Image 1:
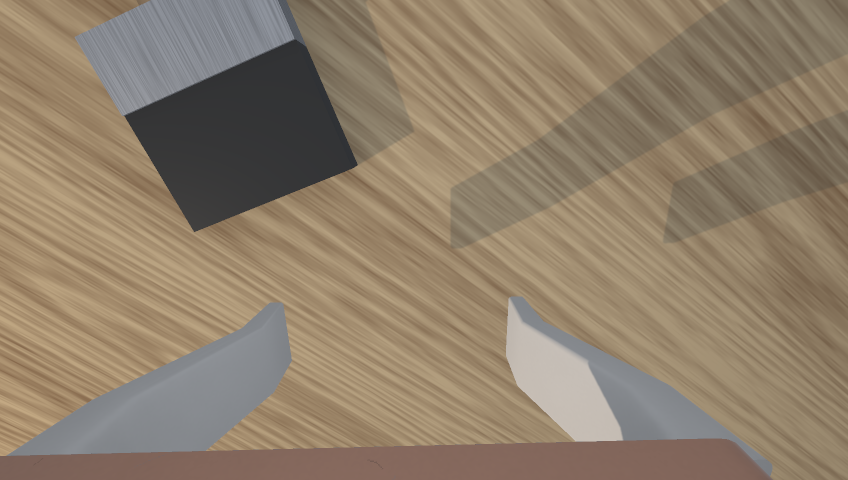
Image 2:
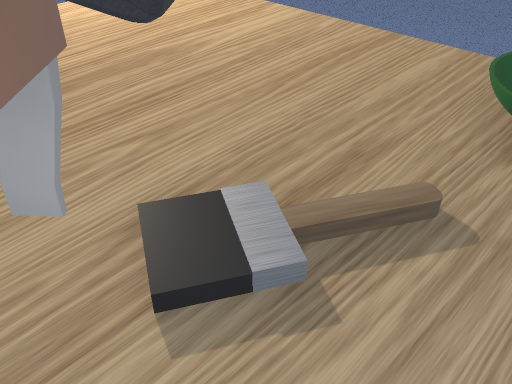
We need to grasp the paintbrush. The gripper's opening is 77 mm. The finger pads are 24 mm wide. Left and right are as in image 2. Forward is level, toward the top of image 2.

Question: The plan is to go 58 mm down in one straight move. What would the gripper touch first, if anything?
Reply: The table
